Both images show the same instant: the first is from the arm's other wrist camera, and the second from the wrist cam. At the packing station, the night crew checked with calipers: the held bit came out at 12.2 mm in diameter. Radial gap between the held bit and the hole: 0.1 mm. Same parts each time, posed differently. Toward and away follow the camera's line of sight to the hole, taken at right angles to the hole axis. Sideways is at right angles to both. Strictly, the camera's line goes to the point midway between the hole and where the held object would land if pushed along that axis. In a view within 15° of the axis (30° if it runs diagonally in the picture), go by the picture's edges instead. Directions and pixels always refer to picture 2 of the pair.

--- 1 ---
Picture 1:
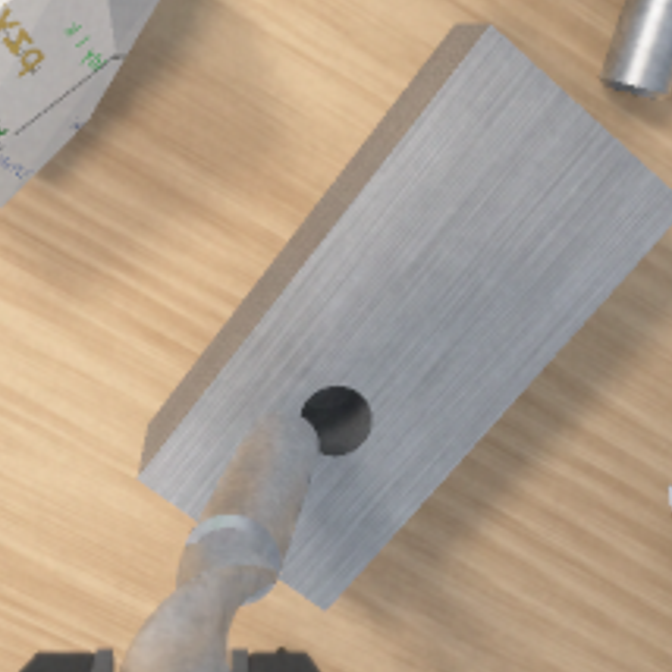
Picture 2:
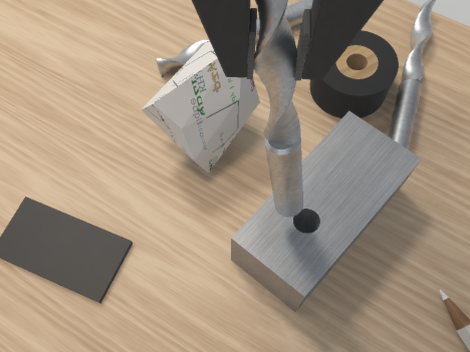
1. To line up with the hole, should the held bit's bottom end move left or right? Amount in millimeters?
9.4 mm right
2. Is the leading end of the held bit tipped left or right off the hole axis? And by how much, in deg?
10° right
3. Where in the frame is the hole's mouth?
(306, 220)

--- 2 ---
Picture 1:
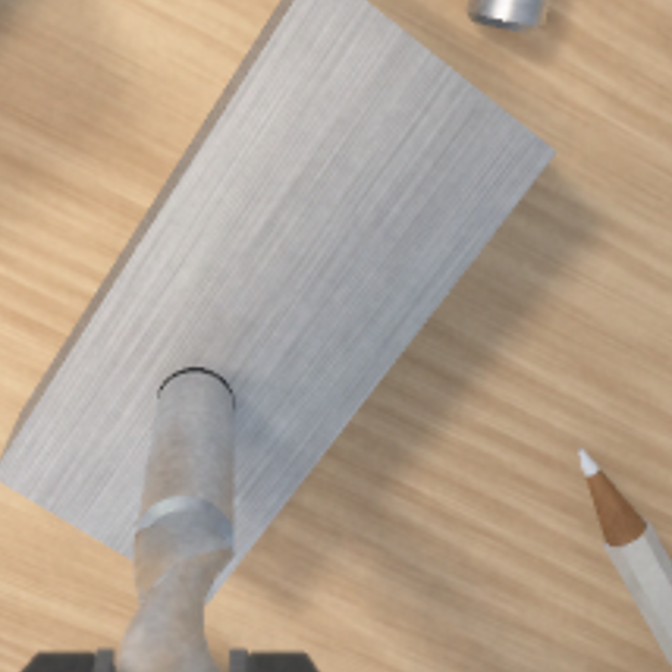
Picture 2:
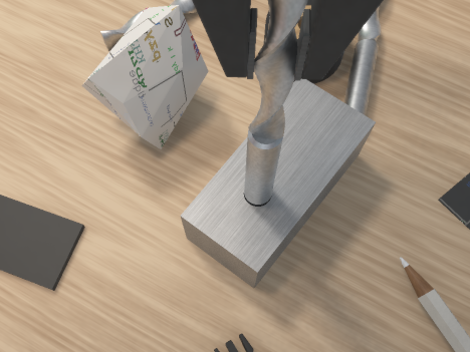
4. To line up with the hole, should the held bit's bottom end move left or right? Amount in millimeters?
0.0 mm
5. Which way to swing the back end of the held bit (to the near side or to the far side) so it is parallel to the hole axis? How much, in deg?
0°
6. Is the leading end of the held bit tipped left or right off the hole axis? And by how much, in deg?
0°
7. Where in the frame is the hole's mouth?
(257, 193)

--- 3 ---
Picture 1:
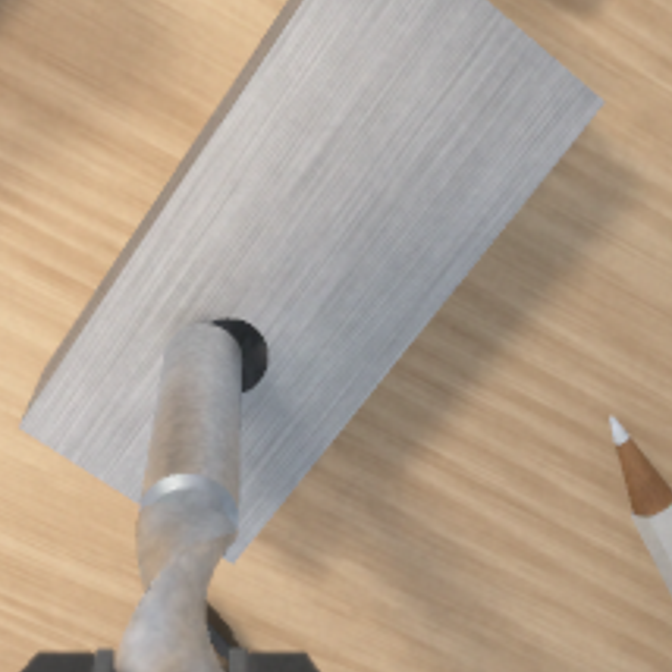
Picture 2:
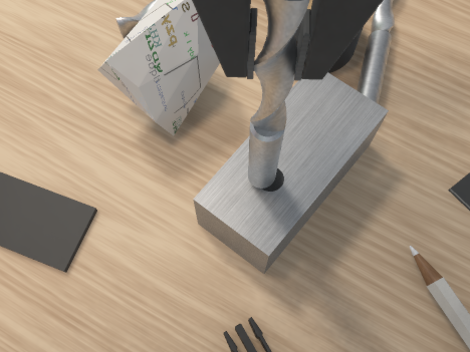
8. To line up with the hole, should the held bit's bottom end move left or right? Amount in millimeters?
4.0 mm right
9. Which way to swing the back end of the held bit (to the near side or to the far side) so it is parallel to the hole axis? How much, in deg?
6° to the far side
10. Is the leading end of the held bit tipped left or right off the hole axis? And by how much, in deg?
0°
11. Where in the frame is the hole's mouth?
(270, 178)
